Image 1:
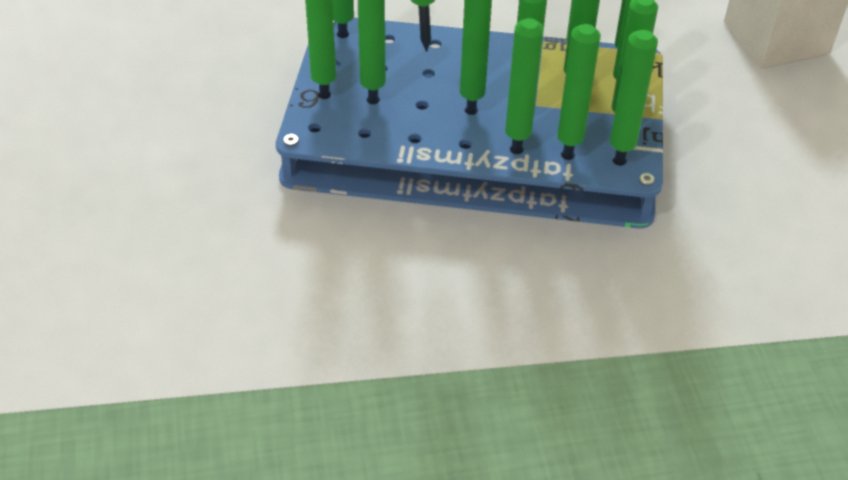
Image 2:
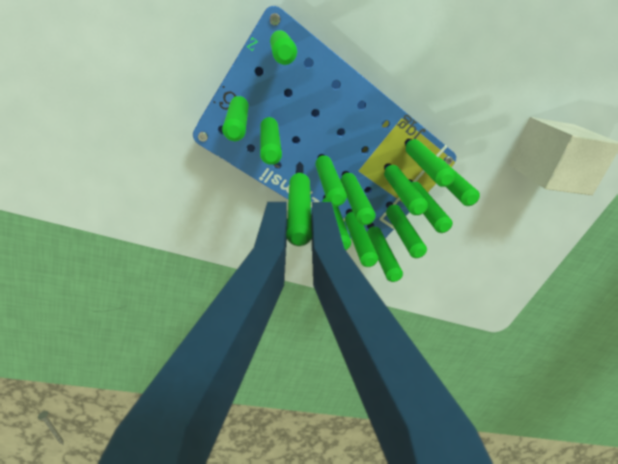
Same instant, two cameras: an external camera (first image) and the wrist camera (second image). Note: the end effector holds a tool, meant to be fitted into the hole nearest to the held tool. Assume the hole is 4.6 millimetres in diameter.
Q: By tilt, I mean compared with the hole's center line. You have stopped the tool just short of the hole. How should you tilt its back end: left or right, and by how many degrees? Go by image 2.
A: Right, 5°
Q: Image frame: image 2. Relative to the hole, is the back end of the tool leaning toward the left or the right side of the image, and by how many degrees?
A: Toward the left side, 5 degrees
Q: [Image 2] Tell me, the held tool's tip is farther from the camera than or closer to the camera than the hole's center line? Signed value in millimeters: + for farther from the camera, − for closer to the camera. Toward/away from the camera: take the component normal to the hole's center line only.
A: 3
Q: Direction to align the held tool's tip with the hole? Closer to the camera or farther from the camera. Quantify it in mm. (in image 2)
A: 3 mm closer
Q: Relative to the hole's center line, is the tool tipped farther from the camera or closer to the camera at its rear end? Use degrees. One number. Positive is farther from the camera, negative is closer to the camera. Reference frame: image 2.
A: 1
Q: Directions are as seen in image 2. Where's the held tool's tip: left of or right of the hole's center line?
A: Left
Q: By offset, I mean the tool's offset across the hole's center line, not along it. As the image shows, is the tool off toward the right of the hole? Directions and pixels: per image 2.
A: No
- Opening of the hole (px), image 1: (422, 105)
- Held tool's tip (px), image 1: (426, 51)
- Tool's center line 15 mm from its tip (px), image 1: (424, 17)
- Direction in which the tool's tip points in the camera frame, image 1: [0.04, 0.61, 0.79]
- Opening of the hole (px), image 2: (296, 140)
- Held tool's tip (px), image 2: (299, 161)
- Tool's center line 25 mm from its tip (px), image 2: (299, 183)
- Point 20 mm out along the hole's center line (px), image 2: (299, 152)
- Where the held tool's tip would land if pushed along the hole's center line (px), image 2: (295, 145)
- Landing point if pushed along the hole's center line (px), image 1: (425, 109)
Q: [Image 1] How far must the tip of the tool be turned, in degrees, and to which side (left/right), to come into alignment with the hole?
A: 4 degrees, left
